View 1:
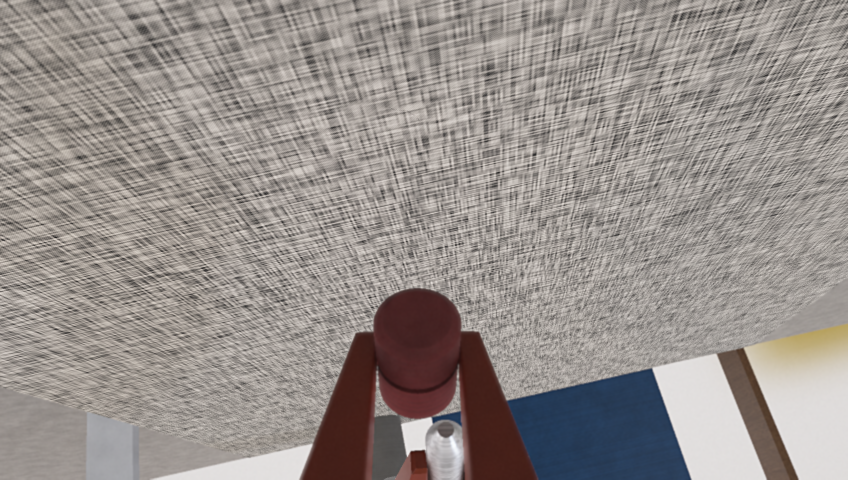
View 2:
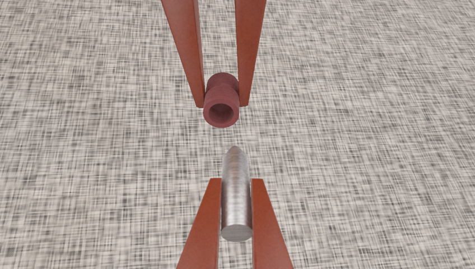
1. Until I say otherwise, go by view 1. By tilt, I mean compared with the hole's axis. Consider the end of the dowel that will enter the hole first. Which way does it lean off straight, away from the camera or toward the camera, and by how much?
Toward the camera, 2°
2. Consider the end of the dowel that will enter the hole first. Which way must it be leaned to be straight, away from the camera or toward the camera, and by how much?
Away from the camera, 2°
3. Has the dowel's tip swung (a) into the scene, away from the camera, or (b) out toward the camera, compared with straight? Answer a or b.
b
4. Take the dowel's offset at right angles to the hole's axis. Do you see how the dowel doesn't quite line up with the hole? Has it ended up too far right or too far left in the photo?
It's ended up too far right.
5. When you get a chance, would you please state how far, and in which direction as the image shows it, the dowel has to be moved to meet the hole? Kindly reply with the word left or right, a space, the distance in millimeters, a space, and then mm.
left 7 mm
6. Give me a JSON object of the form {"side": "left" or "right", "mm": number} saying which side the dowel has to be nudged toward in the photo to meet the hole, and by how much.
{"side": "left", "mm": 7}
